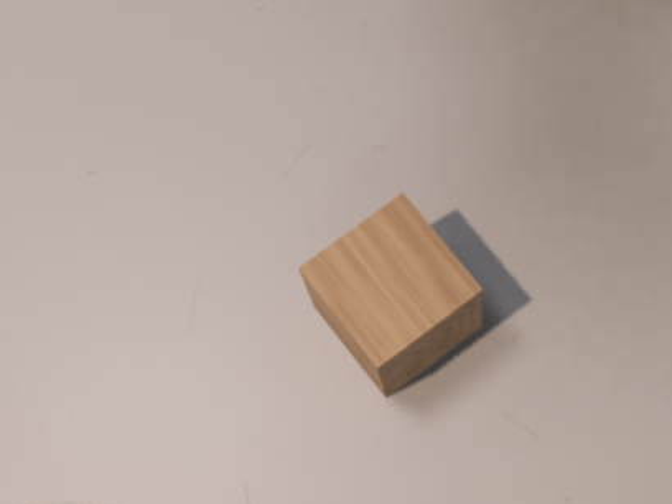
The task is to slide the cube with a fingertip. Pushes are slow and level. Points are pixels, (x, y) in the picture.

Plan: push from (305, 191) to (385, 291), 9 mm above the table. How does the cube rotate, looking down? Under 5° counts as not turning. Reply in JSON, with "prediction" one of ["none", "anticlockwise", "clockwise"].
{"prediction": "none"}

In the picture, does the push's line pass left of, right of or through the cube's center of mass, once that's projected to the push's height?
Through it

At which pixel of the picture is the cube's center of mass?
(394, 298)
